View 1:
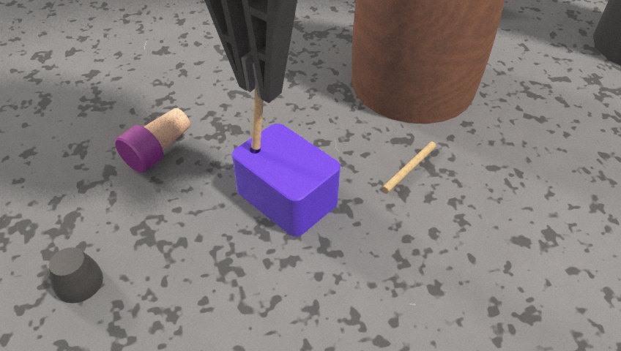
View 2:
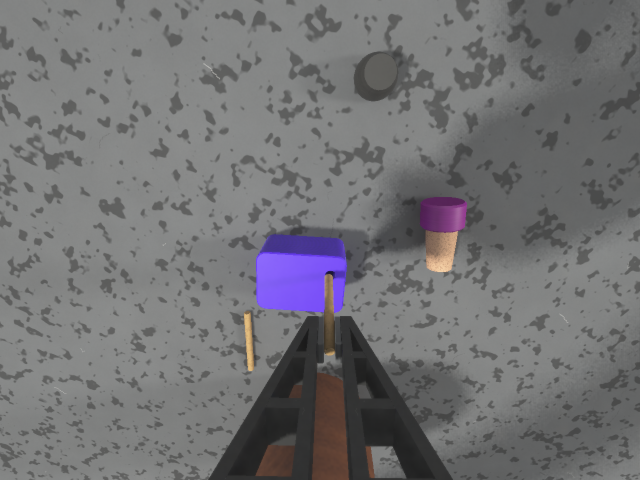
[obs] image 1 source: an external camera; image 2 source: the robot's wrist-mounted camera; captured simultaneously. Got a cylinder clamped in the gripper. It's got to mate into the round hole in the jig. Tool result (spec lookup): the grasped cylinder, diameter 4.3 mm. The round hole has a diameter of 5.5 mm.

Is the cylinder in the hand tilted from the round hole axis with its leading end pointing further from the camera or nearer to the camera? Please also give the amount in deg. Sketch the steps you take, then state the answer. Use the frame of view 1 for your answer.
If it were straight, the cylinder would be seen about 46° from end-on
It's seen about 53° from end-on
Its rear end leans 53 - 46 = 7° further from the camera, so its leading end points nearer to the camera
=> Nearer, 7 degrees
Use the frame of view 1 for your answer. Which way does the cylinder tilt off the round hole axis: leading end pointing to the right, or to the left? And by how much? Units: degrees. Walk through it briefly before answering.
Leading end at [255, 147]
20 mm back along its center line: [258, 113]
If it were straight, that would be at [253, 116]
The difference has a component of 5.2 px to the right
At about 2.15 px/mm, that's 5.2 / 2.15 = 2.4 mm
Its rear end leans asin(2.4 / 20) = 7° that way, so its leading end points to the left
=> Left, 7 degrees
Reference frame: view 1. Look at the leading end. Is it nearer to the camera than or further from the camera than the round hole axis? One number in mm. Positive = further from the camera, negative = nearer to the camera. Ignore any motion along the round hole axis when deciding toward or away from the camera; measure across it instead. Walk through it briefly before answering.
View 1: leading end at [255, 147], round hole at [255, 149]
View 2: leading end at [328, 277], round hole at [330, 275]
Let g be the gap along the axis, d the offset away from view 1's camera, and s the offset to the right in view 1
s ≈ 0.4 mm
In view 1 it looks 1.0 mm out along the axis: 0.72 g + 0.7 d = 1.0
In view 2 it looks -0.9 mm across the axis (right is positive): 0.72 d - 0.69 s = -0.9
Solving: g = 2.2 mm, d = -0.9 mm
=> -0.9
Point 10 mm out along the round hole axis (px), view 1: [253, 134]
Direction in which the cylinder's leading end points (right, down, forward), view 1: [-0.12, 0.77, 0.63]
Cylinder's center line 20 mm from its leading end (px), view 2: [328, 303]
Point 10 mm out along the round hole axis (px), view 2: [330, 284]
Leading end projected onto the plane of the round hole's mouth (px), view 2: [328, 275]
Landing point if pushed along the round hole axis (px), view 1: [256, 150]
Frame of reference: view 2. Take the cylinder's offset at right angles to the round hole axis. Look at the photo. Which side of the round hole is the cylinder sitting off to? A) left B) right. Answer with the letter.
A
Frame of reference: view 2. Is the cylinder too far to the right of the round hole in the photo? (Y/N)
N
